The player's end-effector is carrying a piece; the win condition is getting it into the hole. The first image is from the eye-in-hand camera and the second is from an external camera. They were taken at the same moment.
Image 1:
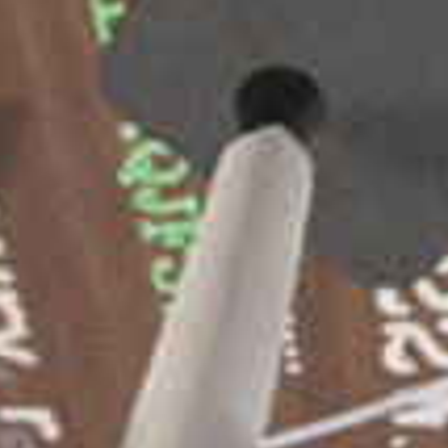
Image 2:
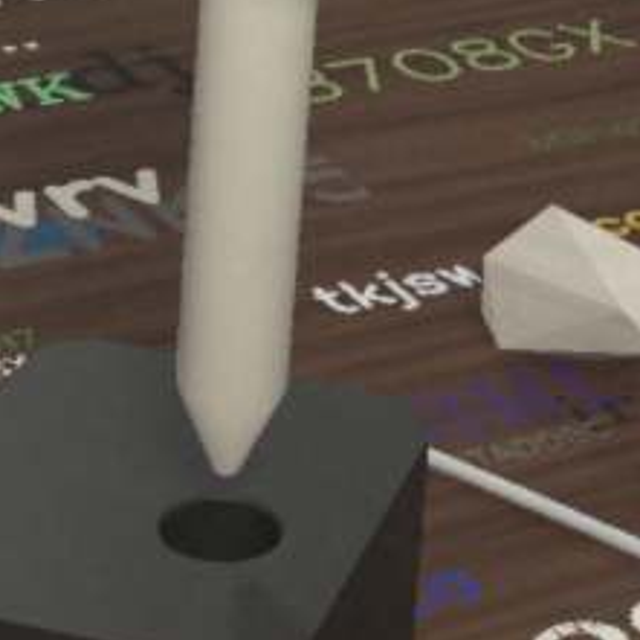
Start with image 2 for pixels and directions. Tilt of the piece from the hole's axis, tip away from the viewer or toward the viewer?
away
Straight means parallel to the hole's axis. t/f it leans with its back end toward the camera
true
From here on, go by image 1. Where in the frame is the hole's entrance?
x=279, y=109
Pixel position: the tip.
x=275, y=135
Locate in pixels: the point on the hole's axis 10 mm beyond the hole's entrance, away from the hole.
x=275, y=140
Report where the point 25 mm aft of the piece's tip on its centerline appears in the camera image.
x=253, y=224
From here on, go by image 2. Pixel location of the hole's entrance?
x=220, y=527
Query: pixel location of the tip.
x=225, y=467
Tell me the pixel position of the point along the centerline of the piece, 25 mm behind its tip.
x=238, y=283
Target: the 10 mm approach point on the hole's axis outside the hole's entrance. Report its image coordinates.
x=225, y=454
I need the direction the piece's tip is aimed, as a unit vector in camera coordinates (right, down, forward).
[-0.10, 0.93, 0.35]
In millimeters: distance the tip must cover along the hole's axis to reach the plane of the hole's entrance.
8.2 mm
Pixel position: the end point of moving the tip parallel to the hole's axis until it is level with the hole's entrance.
x=221, y=527
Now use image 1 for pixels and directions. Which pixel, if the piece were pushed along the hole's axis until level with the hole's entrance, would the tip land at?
x=279, y=110
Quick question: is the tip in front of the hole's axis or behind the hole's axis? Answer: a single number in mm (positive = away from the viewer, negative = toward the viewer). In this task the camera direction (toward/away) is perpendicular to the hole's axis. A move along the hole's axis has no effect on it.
0.1
